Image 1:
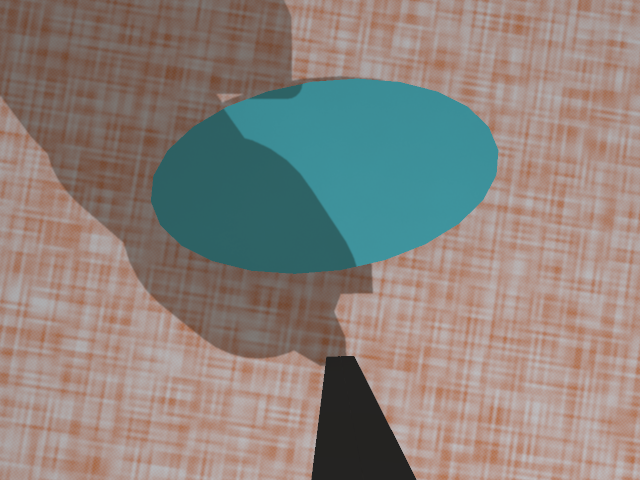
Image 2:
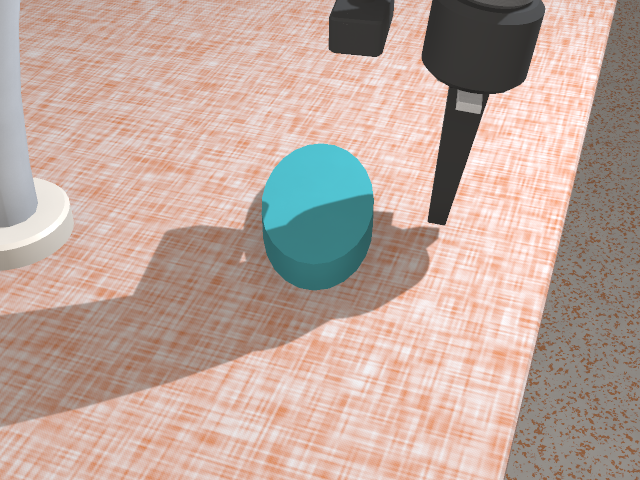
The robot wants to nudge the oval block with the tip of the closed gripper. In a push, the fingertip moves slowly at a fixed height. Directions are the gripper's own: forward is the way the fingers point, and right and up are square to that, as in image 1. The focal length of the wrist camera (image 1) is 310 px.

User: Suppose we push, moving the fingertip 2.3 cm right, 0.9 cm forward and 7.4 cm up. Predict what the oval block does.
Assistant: It slides, and turns counterclockwise by about 25° (seen from above).
